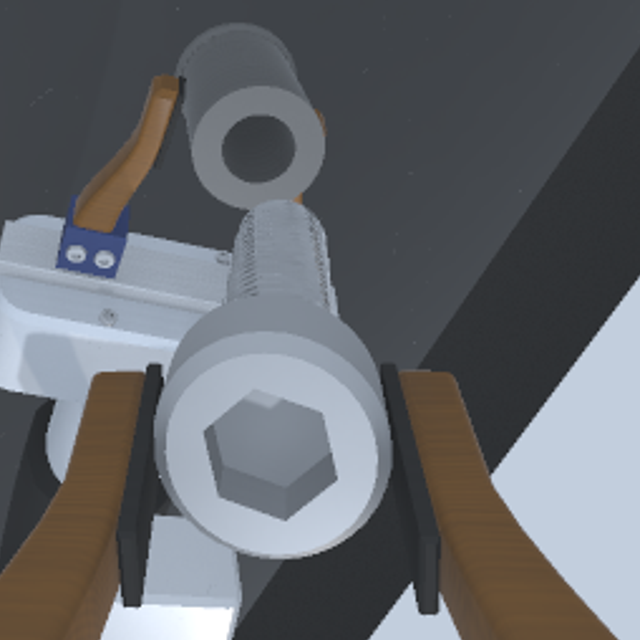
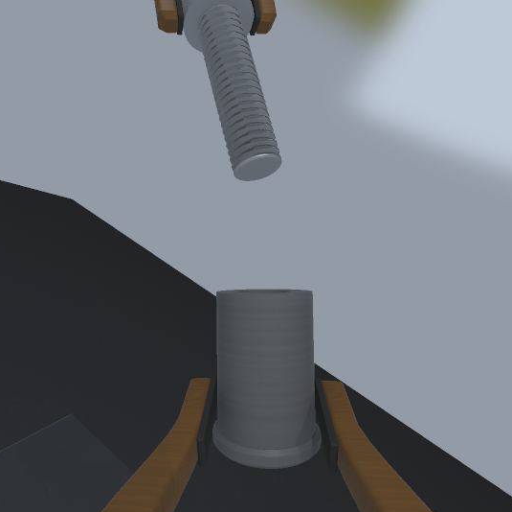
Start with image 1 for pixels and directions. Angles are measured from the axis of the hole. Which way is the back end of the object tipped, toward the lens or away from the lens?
Toward the lens

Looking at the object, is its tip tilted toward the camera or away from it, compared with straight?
away

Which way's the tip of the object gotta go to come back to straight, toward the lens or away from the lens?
Toward

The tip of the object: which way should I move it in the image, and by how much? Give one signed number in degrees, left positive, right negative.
7°

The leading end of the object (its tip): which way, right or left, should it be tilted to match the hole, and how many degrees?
Left, 7°

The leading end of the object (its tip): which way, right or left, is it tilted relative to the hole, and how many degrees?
Right, 7°

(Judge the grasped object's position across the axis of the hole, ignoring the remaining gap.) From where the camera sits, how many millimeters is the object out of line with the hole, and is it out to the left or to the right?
1.6 mm, to the left

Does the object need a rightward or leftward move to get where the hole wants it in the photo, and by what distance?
Rightward, 1.6 mm

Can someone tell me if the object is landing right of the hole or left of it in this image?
It's landing left of it.
